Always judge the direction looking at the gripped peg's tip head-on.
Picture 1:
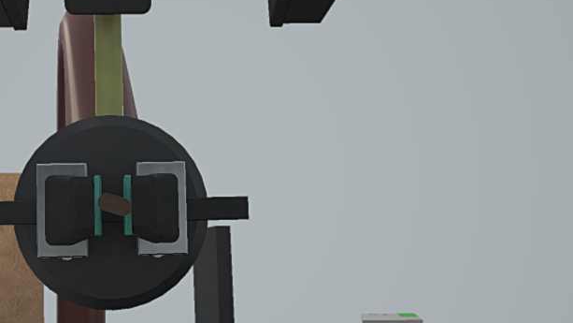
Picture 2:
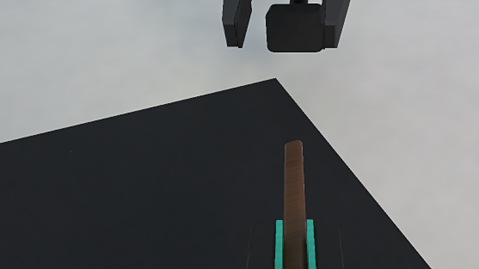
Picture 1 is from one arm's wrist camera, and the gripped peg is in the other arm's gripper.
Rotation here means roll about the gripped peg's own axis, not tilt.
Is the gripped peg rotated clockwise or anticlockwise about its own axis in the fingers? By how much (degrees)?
19 degrees clockwise
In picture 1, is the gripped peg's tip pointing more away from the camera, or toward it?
toward
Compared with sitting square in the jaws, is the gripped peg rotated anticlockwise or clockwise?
clockwise
